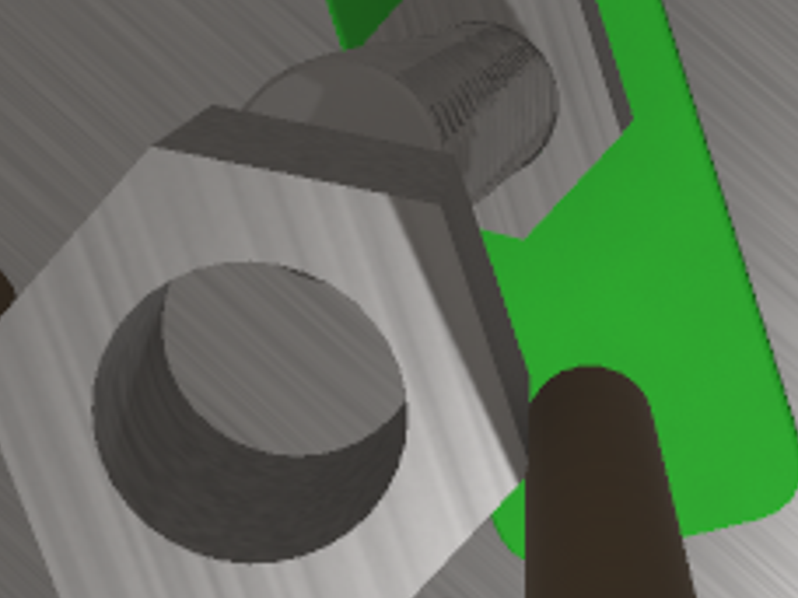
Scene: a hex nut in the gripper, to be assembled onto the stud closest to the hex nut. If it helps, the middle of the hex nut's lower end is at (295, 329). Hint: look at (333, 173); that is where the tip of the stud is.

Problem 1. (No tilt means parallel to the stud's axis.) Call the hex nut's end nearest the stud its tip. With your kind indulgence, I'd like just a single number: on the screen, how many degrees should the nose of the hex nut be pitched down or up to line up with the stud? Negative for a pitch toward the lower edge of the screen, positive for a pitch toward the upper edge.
-2.9°

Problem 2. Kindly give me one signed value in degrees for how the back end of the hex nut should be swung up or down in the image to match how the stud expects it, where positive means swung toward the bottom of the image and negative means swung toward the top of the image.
-2.9°

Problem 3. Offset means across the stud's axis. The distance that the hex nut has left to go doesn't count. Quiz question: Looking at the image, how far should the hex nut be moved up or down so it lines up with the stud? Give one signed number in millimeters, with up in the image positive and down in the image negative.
+12.6 mm

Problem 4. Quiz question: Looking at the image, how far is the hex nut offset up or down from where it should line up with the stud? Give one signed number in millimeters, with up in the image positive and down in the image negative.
-12.6 mm

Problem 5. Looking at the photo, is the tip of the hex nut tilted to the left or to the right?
To the left.

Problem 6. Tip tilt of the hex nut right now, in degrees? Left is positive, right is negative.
+9.9°
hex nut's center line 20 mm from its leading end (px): (251, 412)
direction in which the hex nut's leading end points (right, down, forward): [-0.01, -0.13, 0.99]
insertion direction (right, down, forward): [0.17, -0.07, 0.98]
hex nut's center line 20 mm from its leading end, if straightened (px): (207, 398)
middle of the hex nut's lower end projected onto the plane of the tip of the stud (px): (337, 296)
